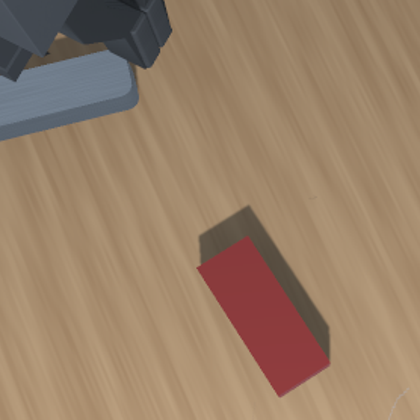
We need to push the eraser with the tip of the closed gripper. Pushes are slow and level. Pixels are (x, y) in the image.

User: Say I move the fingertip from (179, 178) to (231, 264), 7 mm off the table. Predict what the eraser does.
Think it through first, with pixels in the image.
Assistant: In the image, it goes mostly down.
The center of mass is at (264, 317).
The push's line passes through the center of mass.
Pushing down, through the center of mass, slides it with almost no turn.
Answer: It slides along with almost no turn.
